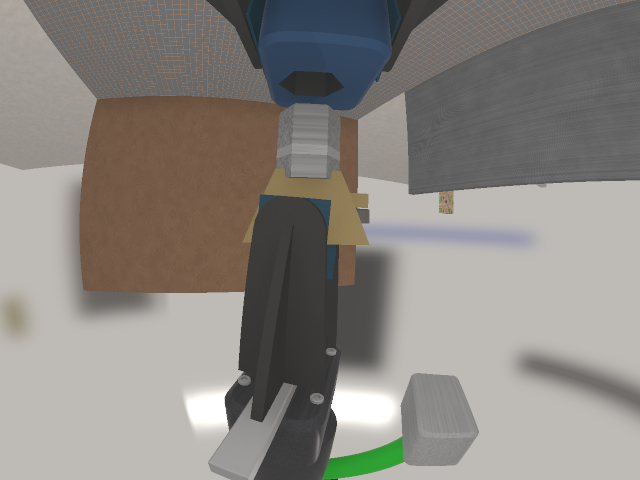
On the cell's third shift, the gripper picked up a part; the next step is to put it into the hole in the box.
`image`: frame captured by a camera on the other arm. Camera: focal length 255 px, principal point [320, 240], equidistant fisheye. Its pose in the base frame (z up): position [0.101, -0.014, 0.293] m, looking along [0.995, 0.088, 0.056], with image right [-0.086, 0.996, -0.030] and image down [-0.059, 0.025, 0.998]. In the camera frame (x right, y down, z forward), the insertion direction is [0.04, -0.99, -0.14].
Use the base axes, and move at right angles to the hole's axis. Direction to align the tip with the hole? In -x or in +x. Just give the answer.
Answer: -x
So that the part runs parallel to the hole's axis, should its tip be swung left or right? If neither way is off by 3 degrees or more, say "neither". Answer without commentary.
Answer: neither
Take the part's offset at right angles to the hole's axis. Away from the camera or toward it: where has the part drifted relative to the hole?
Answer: Away from it
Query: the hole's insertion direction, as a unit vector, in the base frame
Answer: [-0.09, 0.00, -1.00]
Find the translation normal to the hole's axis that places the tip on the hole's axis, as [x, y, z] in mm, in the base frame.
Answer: [-8.0, -0.3, 0.7]
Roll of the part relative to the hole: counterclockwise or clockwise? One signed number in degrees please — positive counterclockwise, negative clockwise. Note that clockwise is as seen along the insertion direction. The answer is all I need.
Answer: 0
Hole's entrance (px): [311, 85]
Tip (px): [310, 113]
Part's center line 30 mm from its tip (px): [306, 194]
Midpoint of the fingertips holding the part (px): [305, 198]
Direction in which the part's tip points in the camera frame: [0.03, -0.99, -0.14]
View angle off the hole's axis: 64 degrees
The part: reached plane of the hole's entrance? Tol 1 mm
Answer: No
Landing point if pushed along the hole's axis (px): [311, 94]
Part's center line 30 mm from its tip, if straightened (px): [306, 194]
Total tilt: 0 degrees
